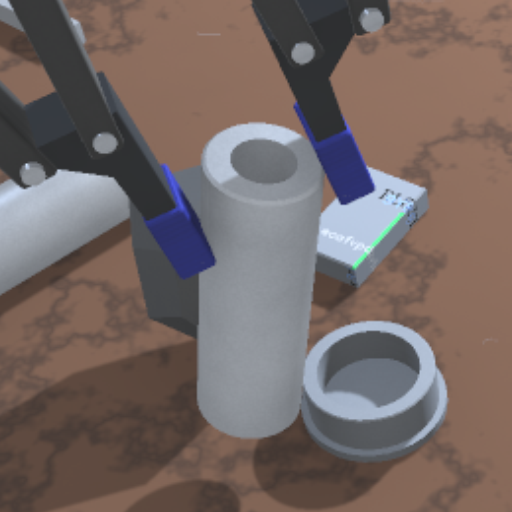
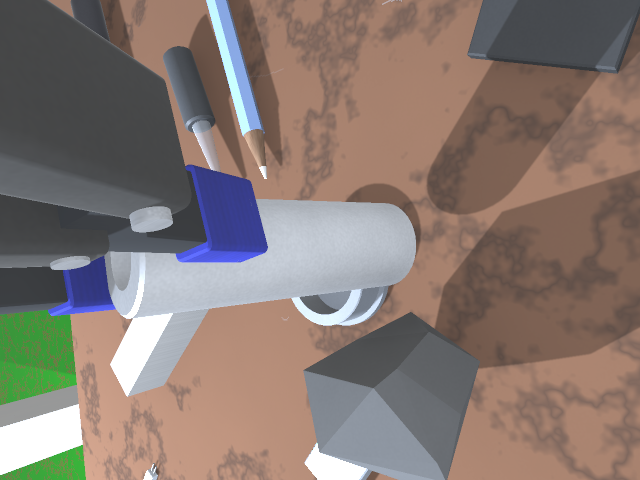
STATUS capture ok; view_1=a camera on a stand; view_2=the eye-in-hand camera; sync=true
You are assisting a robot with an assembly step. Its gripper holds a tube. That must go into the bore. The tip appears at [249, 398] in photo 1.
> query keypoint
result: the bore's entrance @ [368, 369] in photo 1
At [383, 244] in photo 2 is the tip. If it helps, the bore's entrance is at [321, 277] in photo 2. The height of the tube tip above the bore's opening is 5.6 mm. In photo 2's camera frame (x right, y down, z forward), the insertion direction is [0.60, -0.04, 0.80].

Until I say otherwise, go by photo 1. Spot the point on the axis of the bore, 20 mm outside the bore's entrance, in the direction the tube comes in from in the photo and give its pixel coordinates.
[358, 317]

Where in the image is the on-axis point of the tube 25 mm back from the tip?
[253, 333]

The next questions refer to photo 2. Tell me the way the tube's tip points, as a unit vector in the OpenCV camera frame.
[0.77, -0.03, 0.64]

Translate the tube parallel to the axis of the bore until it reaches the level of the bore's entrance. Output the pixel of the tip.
[392, 243]

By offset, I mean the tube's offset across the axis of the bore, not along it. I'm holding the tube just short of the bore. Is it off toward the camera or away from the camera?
It's off toward the camera.

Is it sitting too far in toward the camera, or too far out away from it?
Too far in toward the camera

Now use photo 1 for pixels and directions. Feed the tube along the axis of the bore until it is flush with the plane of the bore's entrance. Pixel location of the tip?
[253, 412]

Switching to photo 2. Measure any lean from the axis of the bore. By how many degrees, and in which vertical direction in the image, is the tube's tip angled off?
2° down

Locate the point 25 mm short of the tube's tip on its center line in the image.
[323, 247]

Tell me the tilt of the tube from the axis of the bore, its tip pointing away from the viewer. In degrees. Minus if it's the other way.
-13

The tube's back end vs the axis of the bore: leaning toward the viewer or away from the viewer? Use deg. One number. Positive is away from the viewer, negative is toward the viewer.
13

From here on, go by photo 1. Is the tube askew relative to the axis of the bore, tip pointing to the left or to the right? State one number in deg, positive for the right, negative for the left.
-13
